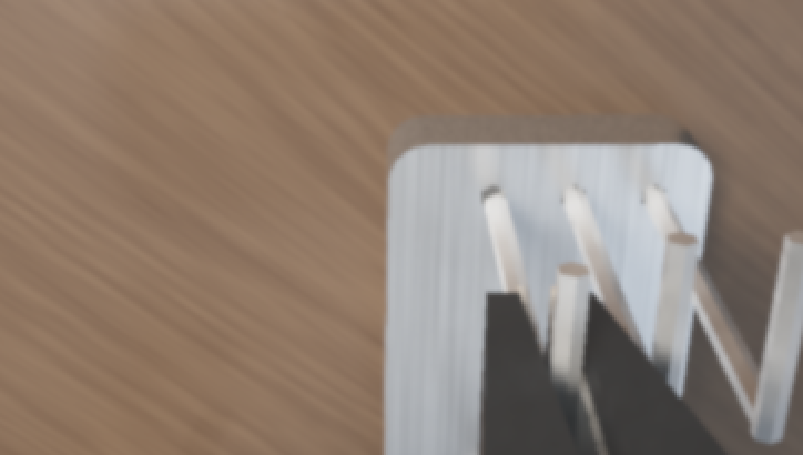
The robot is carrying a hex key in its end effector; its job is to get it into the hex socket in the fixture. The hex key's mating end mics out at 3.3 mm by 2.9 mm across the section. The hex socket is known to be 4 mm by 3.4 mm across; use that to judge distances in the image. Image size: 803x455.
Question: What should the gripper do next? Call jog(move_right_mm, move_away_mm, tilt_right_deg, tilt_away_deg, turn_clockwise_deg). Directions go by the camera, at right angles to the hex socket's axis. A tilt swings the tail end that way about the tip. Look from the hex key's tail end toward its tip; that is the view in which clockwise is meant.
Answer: jog(-0.1, -0.1, 0, 0, 0)
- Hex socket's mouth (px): (493, 197)
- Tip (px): (495, 204)
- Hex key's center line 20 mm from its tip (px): (511, 268)
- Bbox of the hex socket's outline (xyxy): [481, 185, 505, 208]
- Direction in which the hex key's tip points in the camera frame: [-0.01, -0.48, 0.88]
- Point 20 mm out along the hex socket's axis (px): (508, 259)
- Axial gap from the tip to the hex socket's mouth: 2.2 mm
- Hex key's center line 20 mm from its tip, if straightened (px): (511, 268)
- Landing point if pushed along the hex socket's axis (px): (494, 197)
